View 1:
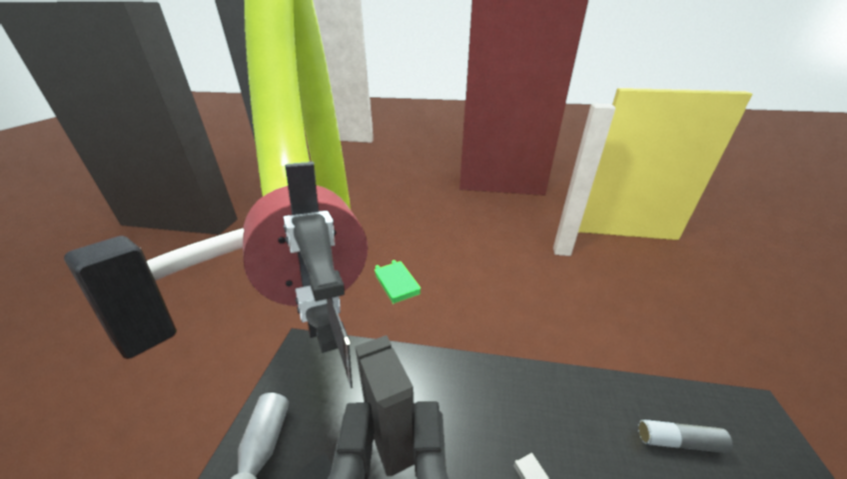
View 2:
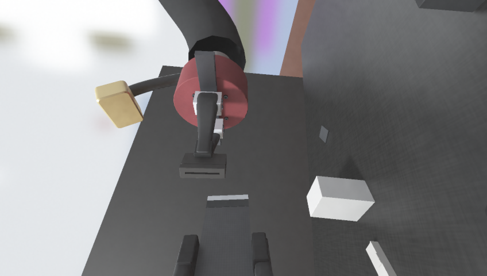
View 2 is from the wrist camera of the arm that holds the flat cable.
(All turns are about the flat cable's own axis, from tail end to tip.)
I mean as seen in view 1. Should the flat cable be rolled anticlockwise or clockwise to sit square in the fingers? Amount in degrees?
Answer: 0°
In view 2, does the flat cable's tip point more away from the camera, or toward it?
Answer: Away
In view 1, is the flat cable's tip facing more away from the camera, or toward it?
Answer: Toward
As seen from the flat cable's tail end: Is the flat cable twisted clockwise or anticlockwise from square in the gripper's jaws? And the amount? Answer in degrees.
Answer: 0°
